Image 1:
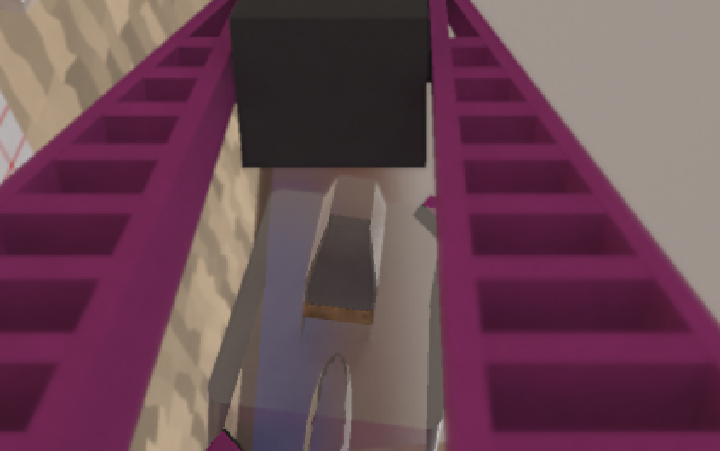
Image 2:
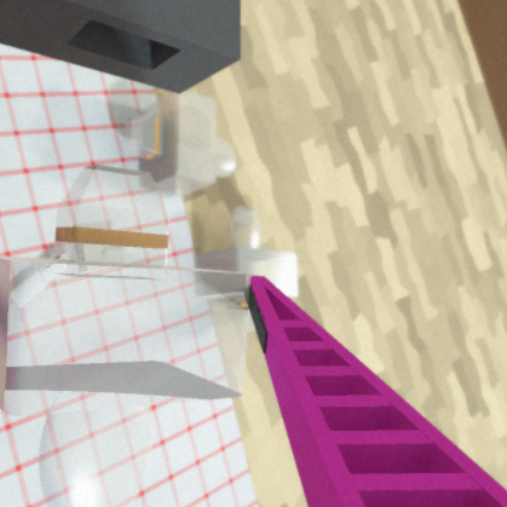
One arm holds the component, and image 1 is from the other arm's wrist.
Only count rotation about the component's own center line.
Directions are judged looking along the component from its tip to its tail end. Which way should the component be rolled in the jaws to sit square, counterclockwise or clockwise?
clockwise
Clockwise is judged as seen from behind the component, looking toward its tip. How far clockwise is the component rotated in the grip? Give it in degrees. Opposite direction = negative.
29
